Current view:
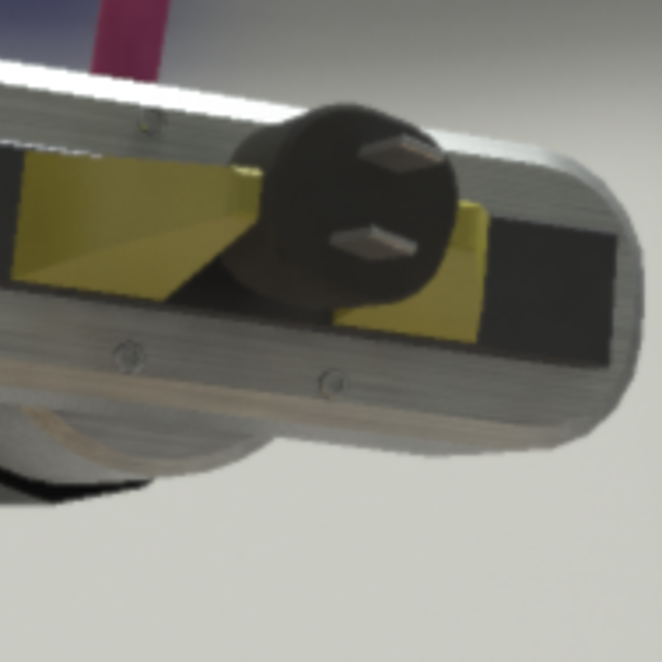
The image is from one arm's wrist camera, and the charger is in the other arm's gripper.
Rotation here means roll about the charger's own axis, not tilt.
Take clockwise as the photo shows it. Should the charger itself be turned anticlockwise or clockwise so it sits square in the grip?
Anticlockwise
